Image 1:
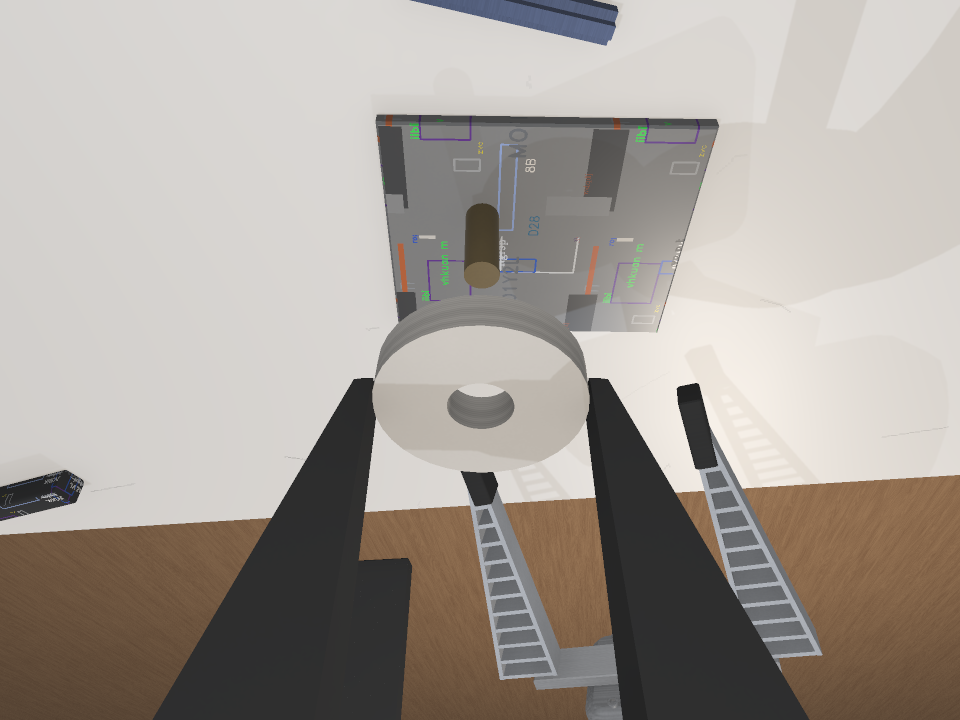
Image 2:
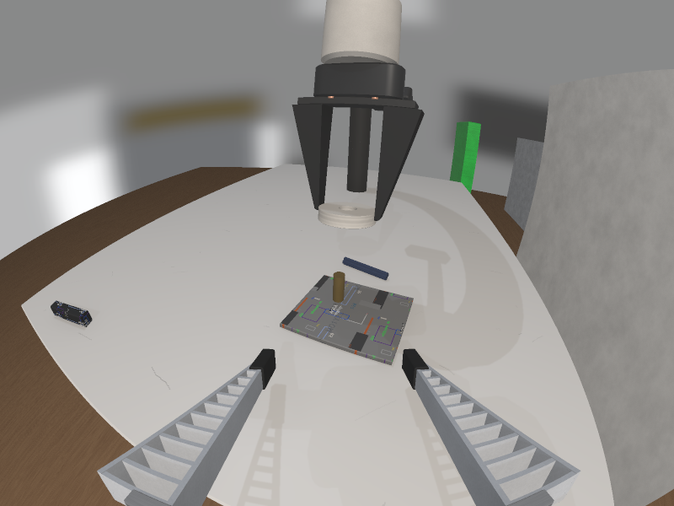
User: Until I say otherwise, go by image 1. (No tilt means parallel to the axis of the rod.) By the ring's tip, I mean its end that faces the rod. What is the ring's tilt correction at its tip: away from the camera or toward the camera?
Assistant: The tip needs 5° toward the camera.

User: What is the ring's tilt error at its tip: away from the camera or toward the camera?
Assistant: The tip is off by 5° away from the camera.

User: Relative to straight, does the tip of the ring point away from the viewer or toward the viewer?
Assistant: away

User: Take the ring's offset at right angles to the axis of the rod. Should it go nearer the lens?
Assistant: No
